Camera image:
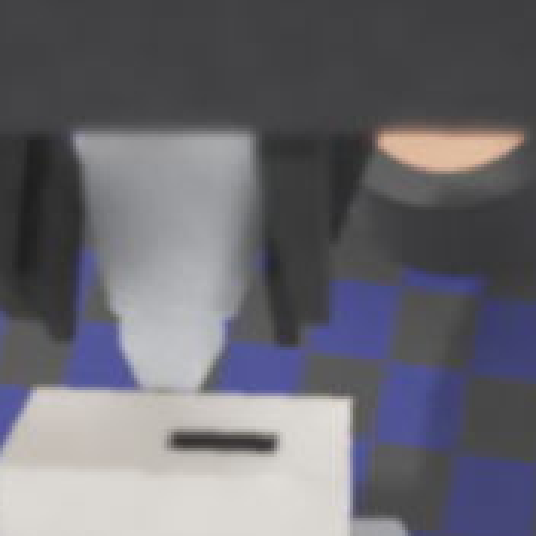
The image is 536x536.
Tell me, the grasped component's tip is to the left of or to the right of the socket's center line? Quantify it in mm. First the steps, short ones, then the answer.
Leading end at (168, 388), socket at (223, 441)
Gap along the axis ≈ 1.9 mm
Pushed straight in, it lands at (168, 411)
Its miss has a component of 54.1 px to the left
Scale that way ≈ 13.41 px/mm
Offset = 54.1 / 13.41 = 4.0 mm
=> Left, 4.0 mm
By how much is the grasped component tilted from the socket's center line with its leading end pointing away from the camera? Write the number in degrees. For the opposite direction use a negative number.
-21
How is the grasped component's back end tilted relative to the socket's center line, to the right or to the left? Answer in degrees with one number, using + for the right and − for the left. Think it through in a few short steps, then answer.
Leading end at (168, 388)
10 mm back along its center line: (175, 257)
If it were straight, that would be at (167, 262)
The difference has a component of 7.5 px to the right
At about 13.22 px/mm, that's 7.5 / 13.22 = 0.6 mm
Its back end leans asin(0.6 / 10) = 3° that way, so its leading end points to the left
=> +3
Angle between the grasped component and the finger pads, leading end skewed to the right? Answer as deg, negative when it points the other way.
-2
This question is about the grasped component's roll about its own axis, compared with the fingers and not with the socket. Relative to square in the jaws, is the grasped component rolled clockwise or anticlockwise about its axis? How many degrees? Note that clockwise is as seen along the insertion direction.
Clockwise, 22°
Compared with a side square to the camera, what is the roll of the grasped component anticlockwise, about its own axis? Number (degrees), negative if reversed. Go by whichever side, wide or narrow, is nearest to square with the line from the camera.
-29
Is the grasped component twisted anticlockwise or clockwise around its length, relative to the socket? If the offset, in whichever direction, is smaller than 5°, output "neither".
Clockwise
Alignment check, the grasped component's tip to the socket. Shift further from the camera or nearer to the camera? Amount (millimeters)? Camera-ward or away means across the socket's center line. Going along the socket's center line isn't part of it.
Nearer, 5.8 mm
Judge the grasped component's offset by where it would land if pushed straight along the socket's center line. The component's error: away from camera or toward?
Away from the camera.
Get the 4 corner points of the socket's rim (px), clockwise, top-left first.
(172, 430), (278, 434), (275, 453), (167, 448)
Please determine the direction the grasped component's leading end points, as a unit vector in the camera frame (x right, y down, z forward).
[-0.05, 0.99, -0.13]
